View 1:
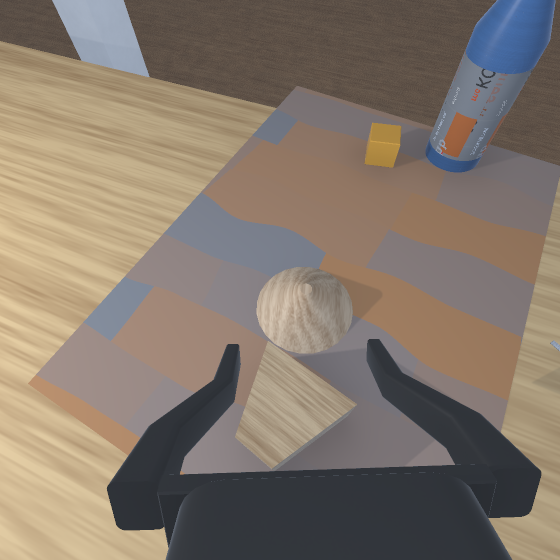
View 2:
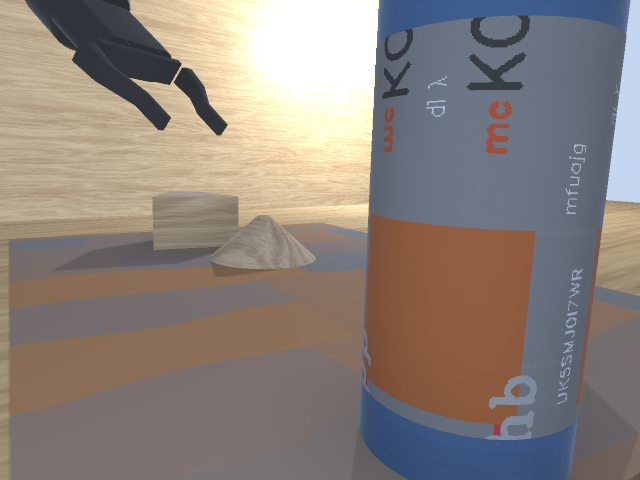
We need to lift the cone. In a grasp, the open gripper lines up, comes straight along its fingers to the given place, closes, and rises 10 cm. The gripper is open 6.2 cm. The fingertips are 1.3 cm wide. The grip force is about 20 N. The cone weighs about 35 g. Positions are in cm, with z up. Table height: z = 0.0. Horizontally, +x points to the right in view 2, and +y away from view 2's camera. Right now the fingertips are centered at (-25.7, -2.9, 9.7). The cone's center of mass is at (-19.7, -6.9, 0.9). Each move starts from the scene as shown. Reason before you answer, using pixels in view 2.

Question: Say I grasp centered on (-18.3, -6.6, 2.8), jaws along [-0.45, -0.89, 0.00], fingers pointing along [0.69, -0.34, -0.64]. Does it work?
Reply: Open fingertips: (259, 225) and (302, 217)
Their height above the table: 2.8 cm
Way in: clear.
The fingers overlap it by 1.4 cm from their tips.
They meet a corner or a slope.
That's too steep for friction to hold.
Answer: No.

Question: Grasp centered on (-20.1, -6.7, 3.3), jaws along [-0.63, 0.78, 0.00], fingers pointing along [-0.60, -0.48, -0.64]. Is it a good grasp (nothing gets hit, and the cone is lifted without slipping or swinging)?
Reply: Open fingertips: (237, 208) and (282, 217)
Their height above the table: 3.3 cm
Way in: clear.
The fingers overlap it by 0.4 cm from their tips.
They meet a corner or a slope.
That's too steep for friction to hold.
Answer: No.

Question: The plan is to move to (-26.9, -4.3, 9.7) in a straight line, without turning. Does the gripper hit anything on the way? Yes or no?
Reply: Path of the gripper's tip: (195, 126) to (174, 125)
Height above the table: 9.7 cm to 9.7 cm
Nothing is in the way.
Answer: No
